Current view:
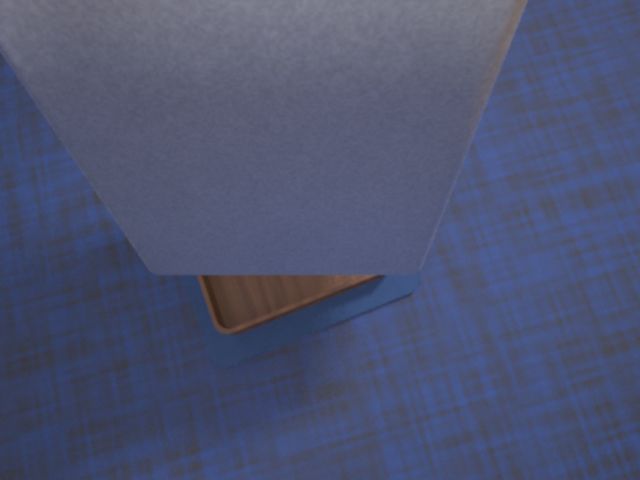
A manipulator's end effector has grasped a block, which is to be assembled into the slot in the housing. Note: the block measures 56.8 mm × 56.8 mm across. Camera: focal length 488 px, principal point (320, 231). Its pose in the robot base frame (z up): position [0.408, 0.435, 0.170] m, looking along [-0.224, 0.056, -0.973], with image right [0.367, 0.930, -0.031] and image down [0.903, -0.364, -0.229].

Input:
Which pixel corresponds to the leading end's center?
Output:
(289, 164)
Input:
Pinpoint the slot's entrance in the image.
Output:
(276, 214)
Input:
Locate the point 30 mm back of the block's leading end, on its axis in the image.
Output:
(279, 60)
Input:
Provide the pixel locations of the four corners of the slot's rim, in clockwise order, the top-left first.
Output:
(165, 167), (326, 107), (394, 263), (220, 332)
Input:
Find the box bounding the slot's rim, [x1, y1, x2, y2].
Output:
[165, 107, 394, 332]
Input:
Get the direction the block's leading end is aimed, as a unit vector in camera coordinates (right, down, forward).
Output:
[0.00, 0.51, 0.86]
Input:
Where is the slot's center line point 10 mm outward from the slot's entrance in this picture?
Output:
(272, 205)
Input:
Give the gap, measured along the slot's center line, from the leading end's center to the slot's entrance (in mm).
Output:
46.8 mm
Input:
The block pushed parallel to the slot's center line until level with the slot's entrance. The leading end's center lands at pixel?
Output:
(302, 216)
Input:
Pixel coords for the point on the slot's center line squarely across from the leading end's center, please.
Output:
(252, 161)
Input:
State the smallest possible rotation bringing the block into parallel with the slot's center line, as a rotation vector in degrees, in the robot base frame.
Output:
[8, 16, 0]
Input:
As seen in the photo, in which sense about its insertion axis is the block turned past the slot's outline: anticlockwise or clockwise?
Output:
clockwise
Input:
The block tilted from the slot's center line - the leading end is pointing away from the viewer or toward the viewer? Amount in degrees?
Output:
Toward, 16°
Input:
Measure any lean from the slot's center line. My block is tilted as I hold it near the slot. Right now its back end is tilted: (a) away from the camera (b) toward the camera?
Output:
a
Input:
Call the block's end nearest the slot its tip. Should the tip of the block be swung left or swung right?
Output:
It should be swung right.
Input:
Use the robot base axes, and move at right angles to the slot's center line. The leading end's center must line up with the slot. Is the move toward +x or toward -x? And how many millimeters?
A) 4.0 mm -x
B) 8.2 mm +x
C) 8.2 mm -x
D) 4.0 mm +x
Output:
A
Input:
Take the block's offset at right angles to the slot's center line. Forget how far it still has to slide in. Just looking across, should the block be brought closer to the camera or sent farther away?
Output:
farther away
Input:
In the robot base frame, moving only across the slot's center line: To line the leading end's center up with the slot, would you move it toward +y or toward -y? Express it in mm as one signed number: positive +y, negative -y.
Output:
-7.7
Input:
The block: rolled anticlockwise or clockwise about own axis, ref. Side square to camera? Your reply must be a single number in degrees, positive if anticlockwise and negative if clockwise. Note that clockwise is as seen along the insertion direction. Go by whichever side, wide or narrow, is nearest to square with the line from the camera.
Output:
-6
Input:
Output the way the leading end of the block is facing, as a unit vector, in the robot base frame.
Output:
[0.27, -0.14, -0.95]
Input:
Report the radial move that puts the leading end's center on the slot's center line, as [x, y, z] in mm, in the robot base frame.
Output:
[-4.0, -7.7, 0.0]
